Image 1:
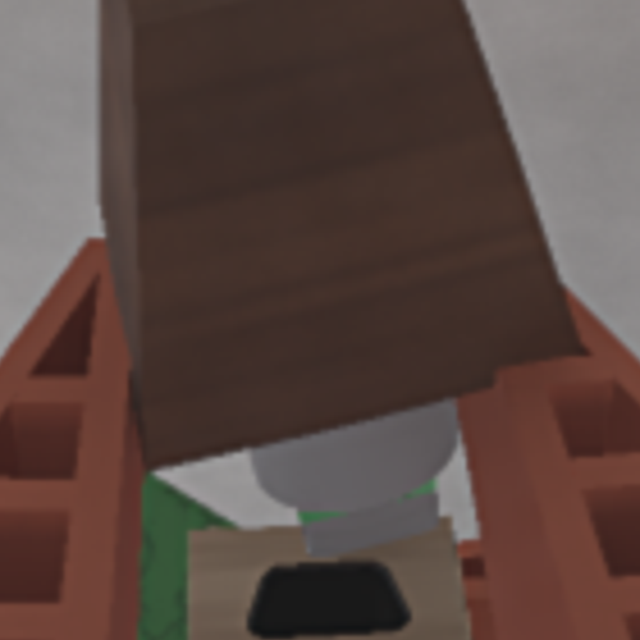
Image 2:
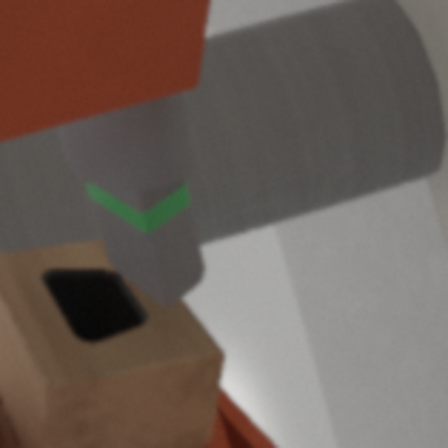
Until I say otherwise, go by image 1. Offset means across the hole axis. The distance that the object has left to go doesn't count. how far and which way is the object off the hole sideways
4.5 mm right
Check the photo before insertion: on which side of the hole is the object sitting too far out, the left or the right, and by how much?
The right, 4.5 mm
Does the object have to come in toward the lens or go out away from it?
in
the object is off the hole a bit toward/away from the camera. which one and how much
away, 7.7 mm
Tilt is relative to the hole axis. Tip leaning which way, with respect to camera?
Away from the camera.
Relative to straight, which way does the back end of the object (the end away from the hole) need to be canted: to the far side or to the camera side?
Far side
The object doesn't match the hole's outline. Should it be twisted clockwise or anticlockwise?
clockwise
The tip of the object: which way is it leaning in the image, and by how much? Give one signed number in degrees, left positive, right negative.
-4.9°
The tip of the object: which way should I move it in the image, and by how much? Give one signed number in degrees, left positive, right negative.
4.9°
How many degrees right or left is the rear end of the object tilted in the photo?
4.9° left.
